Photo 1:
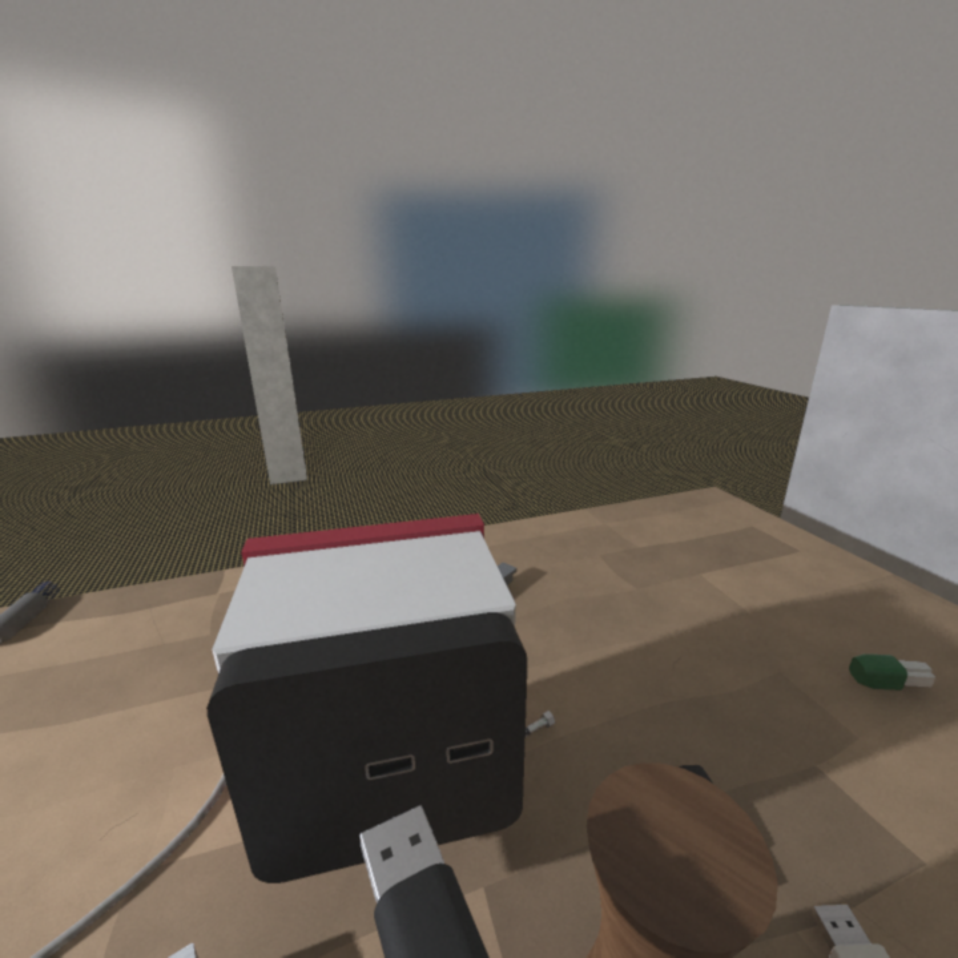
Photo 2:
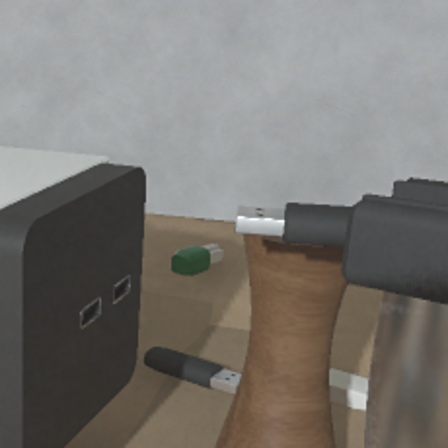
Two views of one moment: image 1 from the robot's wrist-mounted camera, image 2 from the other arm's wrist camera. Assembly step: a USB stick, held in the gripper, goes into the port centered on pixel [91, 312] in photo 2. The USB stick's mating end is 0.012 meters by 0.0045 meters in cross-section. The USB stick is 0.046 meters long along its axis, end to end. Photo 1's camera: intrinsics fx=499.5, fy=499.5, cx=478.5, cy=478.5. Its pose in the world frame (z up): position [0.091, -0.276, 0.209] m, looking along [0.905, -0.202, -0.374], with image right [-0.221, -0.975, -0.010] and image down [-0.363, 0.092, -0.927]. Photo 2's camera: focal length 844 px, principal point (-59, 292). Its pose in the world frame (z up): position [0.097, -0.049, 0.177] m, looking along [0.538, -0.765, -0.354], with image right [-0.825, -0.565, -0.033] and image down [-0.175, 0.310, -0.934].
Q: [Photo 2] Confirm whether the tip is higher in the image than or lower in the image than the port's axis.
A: Higher
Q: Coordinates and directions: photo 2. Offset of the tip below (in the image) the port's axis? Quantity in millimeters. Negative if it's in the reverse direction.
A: -33.3
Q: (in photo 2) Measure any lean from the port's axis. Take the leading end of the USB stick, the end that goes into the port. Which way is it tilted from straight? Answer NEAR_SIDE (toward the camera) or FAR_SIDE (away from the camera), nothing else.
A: NEAR_SIDE
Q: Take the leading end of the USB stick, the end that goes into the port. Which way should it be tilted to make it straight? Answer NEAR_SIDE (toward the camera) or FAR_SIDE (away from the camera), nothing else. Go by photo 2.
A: FAR_SIDE
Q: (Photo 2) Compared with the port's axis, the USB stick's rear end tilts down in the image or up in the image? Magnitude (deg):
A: Up, 4°
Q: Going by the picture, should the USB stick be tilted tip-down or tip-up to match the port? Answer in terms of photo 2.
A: tip-up
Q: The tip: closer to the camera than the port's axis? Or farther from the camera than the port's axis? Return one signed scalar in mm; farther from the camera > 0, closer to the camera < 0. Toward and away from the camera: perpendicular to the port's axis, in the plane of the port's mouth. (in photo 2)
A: -11.8
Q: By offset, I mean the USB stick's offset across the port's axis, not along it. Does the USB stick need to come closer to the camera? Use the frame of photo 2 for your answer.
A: No.
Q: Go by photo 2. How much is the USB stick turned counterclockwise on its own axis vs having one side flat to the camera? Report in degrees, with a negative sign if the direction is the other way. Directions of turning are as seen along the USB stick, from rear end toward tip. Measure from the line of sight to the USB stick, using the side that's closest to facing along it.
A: 15
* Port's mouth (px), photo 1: (390, 767)
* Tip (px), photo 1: (392, 826)
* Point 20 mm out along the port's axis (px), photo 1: (395, 837)
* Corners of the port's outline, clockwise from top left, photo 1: (367, 765), (411, 756), (412, 768), (369, 777)
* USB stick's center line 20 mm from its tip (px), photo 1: (431, 942)
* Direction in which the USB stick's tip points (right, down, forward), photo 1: [-0.45, -0.34, 0.82]
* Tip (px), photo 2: (236, 218)
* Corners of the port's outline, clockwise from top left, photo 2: (82, 311), (99, 298), (99, 313), (81, 326)
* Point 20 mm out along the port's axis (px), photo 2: (153, 325)
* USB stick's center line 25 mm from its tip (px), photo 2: (338, 226)
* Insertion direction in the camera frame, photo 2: [-0.82, -0.17, 0.54]
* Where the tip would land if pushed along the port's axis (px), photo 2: (95, 201)
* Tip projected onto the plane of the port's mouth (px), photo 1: (382, 671)
